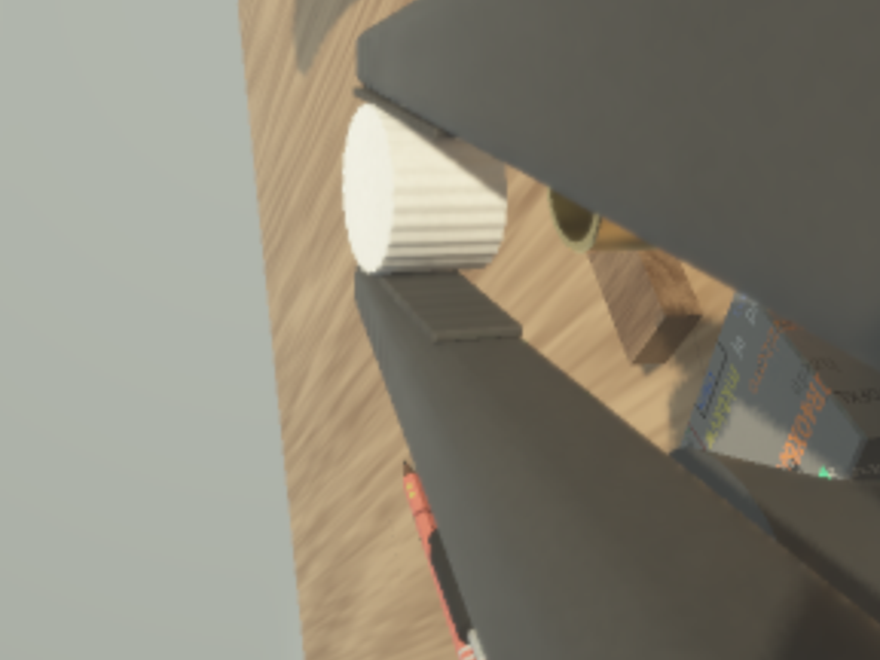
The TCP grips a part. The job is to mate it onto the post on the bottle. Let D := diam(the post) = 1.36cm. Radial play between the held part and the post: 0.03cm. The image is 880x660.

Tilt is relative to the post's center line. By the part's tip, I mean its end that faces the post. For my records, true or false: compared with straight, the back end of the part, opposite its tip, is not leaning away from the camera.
True

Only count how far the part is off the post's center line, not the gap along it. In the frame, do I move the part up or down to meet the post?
down

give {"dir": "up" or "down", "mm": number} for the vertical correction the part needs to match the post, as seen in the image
{"dir": "down", "mm": 0.9}

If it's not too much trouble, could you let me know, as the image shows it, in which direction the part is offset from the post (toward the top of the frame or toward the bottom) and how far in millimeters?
Toward the top of the frame, 0.9 mm
